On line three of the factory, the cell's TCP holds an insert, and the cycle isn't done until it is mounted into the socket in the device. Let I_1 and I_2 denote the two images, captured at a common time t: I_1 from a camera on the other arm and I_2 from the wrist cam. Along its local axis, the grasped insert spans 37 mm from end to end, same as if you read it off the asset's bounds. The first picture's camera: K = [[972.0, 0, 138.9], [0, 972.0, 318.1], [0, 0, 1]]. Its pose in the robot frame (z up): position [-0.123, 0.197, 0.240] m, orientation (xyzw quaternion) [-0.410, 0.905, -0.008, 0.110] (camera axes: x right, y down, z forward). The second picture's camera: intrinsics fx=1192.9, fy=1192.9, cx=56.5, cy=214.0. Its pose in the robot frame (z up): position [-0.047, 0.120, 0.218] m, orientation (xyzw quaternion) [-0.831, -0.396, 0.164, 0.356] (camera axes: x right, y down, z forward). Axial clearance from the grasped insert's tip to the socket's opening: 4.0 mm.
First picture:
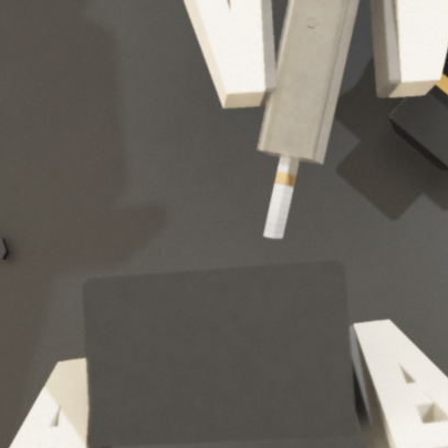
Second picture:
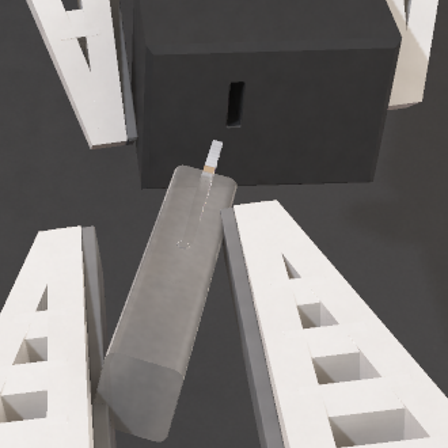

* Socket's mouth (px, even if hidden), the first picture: [249, 273]
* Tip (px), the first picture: [273, 237]
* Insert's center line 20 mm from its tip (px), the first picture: [315, 41]
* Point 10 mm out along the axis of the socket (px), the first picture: [243, 174]
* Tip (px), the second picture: [212, 161]
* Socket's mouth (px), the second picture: [235, 105]
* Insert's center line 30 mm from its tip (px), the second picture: [153, 343]
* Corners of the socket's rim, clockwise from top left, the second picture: [230, 83], [244, 82], [240, 126], [226, 126]
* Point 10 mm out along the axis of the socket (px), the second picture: [250, 169]
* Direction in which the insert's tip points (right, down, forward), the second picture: [0.26, -0.51, 0.82]
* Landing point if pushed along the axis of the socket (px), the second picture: [207, 136]
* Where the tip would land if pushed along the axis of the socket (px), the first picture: [275, 276]
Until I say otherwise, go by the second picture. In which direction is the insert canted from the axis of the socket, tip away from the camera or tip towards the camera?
Away
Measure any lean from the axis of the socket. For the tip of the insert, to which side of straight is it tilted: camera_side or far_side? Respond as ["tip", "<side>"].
["tip", "far_side"]
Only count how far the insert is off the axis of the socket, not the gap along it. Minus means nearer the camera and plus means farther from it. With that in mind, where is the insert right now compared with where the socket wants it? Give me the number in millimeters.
+3.1 mm
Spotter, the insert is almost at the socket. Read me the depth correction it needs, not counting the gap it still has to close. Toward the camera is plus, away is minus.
+3.1 mm
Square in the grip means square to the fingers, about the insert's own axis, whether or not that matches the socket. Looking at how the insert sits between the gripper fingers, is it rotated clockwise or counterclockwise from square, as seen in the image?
Clockwise
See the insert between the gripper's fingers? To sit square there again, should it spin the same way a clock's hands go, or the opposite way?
It should spin the opposite way to a clock's hands, by 19°.
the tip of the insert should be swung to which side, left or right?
left
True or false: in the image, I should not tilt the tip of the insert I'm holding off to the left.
False
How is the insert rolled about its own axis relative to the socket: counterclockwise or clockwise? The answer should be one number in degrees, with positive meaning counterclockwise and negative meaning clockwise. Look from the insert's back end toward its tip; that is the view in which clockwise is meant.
-9
